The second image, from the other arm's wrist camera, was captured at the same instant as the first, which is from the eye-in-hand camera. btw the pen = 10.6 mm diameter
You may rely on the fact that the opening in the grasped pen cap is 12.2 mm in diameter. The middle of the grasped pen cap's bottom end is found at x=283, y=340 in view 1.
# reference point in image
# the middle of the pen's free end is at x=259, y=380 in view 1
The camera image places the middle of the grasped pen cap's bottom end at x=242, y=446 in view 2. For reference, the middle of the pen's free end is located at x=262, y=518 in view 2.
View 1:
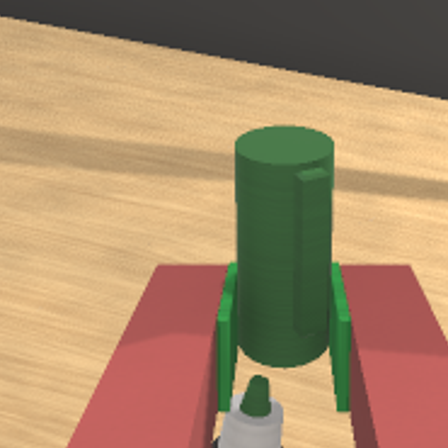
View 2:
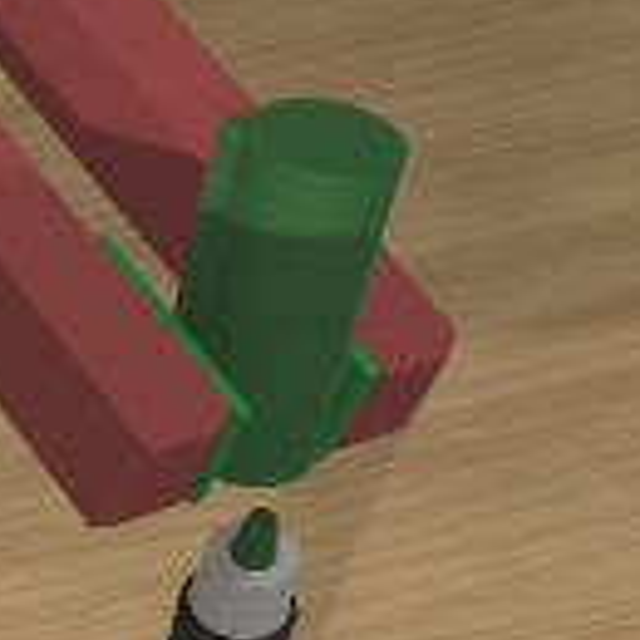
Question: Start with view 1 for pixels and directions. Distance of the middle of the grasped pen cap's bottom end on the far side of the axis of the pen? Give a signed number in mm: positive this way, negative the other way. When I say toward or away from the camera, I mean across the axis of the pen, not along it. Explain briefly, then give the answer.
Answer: View 1: bottom at x=283, y=340, pen at x=259, y=380
View 2: bottom at x=242, y=446, pen at x=262, y=518
Let g be the gap along the axis, d the offset away from view 1's camera, and s the offset to the right in view 1
s ≈ 2.9 mm
In view 1 it looks 6.5 mm out along the axis: 0.86 g + 0.52 d - 0.01 s = 6.5
In view 2 it looks 6.4 mm out along the axis: 0.7 g - 0.51 d - 0.5 s = 6.4
Solving: g = 9.2 mm, d = -2.7 mm
Answer: -2.7
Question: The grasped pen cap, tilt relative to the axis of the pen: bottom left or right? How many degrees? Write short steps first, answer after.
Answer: Bottom at x=283, y=340
30 mm back along its center line: x=284, y=167
If it were straight, that would be at x=312, y=160
The difference has a component of 26.9 px left
At about 6.77 px/mm, that's 26.9 / 6.77 = 4.0 mm
Its top leans asin(4.0 / 30) = 8° that way, so its bottom points right
Answer: 8° right
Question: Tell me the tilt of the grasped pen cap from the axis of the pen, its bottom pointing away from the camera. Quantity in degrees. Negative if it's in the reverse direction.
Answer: +8
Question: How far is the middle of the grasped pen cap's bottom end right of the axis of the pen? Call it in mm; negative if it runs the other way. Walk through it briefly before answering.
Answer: Bottom at x=283, y=340, pen at x=259, y=380
Gap along the axis ≈ 9.2 mm
Pushed straight on, it lands at x=275, y=391
Its miss has a component of 17.5 px right
Scale that way ≈ 6.12 px/mm
Offset = 17.5 / 6.12 = 2.9 mm
Answer: +2.9
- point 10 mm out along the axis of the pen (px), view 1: x=268, y=325
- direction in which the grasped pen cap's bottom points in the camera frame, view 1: [-0.01, 0.93, 0.38]
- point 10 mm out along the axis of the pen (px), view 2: x=282, y=449
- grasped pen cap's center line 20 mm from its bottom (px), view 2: x=289, y=271
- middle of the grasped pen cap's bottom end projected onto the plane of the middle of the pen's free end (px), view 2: x=225, y=510
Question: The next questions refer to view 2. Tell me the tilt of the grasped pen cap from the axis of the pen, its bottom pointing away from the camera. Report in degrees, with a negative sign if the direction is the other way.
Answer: -11
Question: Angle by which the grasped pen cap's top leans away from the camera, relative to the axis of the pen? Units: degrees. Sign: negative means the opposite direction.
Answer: +11
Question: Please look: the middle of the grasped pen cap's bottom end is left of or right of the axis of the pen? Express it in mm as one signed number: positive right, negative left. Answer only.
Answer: -3.9
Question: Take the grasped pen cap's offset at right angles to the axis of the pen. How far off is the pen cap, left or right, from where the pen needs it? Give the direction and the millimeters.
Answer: 3.9 mm left
